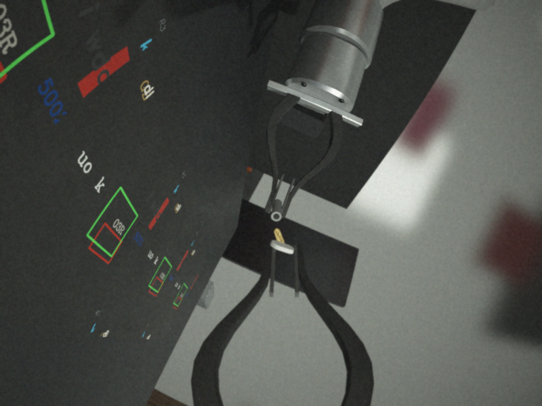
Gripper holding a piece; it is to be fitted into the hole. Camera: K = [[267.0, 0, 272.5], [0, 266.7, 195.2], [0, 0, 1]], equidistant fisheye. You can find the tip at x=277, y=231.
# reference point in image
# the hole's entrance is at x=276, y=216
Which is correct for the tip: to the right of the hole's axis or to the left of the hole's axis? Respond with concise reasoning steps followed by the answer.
Tip at x=277, y=231, hole at x=276, y=216
Gap along the axis ≈ 23.7 mm
Pushed straight in, it lands at x=277, y=217
Its miss has a component of 1.7 px to the right
Scale that way ≈ 1.28 px/mm
Offset = 1.7 / 1.28 = 1.3 mm
Final answer: Right
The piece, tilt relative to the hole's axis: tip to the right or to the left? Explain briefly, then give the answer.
Tip at x=277, y=231
30 mm back along its center line: x=281, y=243
If it were straight, that would be at x=275, y=254
The difference has a component of 5.0 px to the right
At about 1.68 px/mm, that's 5.0 / 1.68 = 3.0 mm
Its tail end leans asin(3.0 / 30) = 6° that way, so its tip points to the left
Final answer: Left
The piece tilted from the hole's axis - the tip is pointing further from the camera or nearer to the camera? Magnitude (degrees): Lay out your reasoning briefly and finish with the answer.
Tip at x=277, y=231
30 mm back along its center line: x=281, y=243
If it were straight, that would be at x=275, y=254
The difference has a component of 10.0 px nearer to the camera
At about 1.43 px/mm, that's 10.0 / 1.43 = 7.0 mm
Its tail end leans asin(7.0 / 30) = 13° that way, so its tip points further from the camera
Final answer: 13° further
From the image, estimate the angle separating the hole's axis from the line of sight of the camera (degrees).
24
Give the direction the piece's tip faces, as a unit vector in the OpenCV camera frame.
[-0.07, -0.12, 0.99]
